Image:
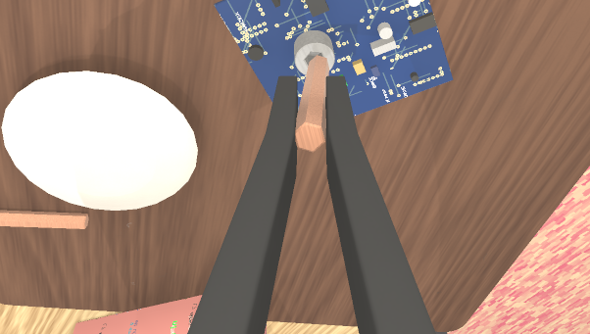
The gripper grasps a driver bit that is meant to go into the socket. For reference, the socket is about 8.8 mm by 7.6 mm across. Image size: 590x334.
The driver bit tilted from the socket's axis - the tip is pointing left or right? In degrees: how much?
right, 4°
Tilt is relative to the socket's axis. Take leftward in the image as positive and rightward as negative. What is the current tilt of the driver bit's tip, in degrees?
-4°
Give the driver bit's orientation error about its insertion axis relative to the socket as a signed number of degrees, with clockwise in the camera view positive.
9°
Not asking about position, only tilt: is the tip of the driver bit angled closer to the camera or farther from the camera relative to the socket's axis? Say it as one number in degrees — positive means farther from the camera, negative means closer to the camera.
21
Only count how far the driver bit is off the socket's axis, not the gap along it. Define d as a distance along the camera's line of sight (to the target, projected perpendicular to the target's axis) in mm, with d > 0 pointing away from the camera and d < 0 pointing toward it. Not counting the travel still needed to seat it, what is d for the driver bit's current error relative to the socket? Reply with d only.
-4.0
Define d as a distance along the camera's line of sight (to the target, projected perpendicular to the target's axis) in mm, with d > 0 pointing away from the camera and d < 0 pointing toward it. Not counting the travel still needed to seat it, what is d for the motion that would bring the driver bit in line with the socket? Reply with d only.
4.0
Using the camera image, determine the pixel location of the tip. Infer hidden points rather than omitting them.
x=319, y=64
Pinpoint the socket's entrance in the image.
x=315, y=60
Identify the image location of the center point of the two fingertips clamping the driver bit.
x=311, y=99
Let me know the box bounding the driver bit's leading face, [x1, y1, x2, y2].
[310, 56, 327, 72]
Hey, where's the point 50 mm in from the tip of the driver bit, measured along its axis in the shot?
x=314, y=101
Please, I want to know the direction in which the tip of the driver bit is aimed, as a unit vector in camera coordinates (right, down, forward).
[0.05, -0.29, 0.96]
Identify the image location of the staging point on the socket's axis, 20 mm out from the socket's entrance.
x=318, y=87
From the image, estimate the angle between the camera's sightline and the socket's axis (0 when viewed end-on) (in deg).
33°
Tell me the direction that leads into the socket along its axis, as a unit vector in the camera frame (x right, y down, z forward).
[-0.07, -0.60, 0.80]
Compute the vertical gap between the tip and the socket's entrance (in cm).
0.95 cm
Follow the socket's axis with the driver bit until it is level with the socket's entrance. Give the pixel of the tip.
x=317, y=52
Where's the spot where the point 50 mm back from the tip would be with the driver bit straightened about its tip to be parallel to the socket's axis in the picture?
x=332, y=147
